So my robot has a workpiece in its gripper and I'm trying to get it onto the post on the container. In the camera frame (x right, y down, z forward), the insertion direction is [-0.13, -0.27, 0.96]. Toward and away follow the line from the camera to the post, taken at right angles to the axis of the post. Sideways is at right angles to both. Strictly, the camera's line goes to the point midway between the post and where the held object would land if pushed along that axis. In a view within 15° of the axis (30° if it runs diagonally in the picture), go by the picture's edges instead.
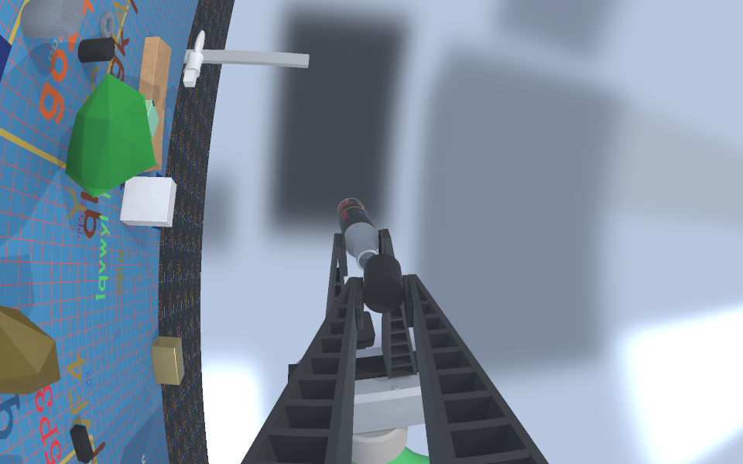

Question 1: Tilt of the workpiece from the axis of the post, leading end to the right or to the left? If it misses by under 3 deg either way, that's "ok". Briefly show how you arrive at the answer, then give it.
Leading end at [382, 270]
20 mm back along its center line: [383, 293]
If it were straight, that would be at [390, 288]
The difference has a component of 8.1 px to the left
At about 2.59 px/mm, that's 8.1 / 2.59 = 3.1 mm
Its tail end leans asin(3.1 / 20) = 9° that way, so its leading end points to the right
=> Right

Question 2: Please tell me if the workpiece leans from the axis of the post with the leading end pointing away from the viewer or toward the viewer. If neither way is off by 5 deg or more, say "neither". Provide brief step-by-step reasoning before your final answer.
Leading end at [382, 270]
20 mm back along its center line: [383, 293]
If it were straight, that would be at [390, 288]
The difference has a component of 2.1 px away from the viewer
At about 2.32 px/mm, that's 2.1 / 2.32 = 0.9 mm
Its tail end leans asin(0.9 / 20) = 3° that way, so its leading end points toward the viewer
=> neither

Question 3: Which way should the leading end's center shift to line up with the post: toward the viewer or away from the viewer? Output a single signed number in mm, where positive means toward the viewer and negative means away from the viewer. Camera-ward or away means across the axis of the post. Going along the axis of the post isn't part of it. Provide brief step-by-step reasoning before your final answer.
Leading end at [382, 270], post at [368, 261]
Gap along the axis ≈ 24.9 mm
Pushed straight on, it lands at [374, 252]
Its miss has a component of 6.0 px toward the viewer
Scale that way ≈ 1.9 px/mm
Offset = 6.0 / 1.9 = 3.2 mm
=> -3.2
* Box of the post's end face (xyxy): [356, 249, 380, 272]
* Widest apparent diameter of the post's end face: 24 px
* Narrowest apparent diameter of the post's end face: 22 px
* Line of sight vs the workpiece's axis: 27 deg
